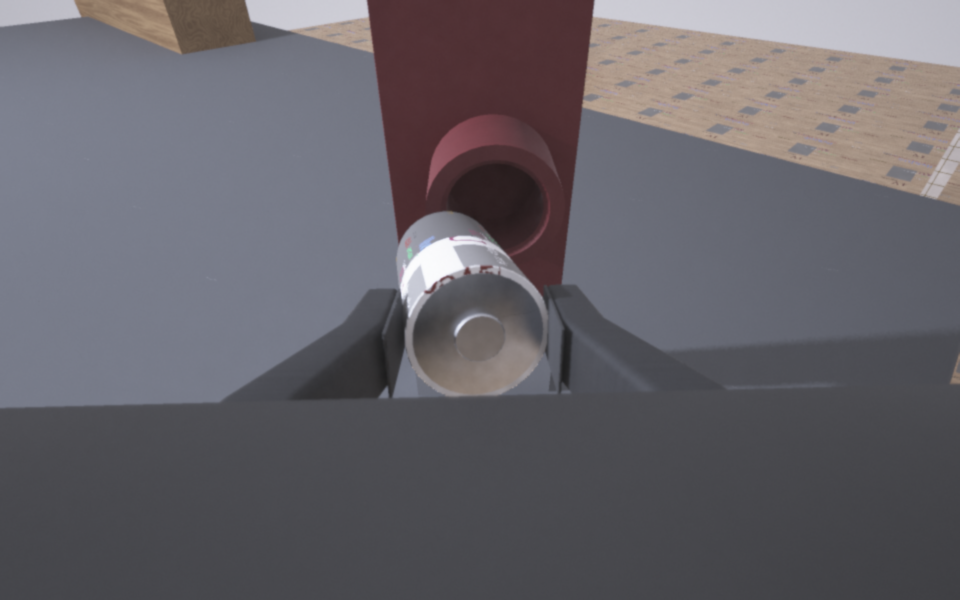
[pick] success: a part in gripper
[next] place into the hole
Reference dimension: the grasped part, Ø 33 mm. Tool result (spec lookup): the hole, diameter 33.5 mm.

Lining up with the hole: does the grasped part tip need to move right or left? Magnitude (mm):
right, 17 mm
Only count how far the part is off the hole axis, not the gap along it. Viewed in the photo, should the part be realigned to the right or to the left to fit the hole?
Right
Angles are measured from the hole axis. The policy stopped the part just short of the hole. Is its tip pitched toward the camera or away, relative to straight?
Its tip is pitched away from the camera.
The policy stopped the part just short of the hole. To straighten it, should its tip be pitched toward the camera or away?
Its tip should be pitched toward the camera.
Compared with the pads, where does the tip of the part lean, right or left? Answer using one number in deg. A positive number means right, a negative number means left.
-9
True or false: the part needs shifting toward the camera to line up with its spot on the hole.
True
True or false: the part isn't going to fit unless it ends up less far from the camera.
True
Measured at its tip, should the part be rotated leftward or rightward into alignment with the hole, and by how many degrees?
Rightward, 9°
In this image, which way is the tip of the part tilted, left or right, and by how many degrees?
Left, 9 degrees
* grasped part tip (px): (446, 260)
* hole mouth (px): (495, 212)
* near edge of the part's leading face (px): (441, 211)
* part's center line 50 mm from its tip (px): (471, 317)
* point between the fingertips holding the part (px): (473, 315)
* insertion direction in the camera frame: [-0.03, -0.62, 0.78]
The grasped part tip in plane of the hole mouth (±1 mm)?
no
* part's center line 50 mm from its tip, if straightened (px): (440, 369)
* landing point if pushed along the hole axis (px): (447, 241)
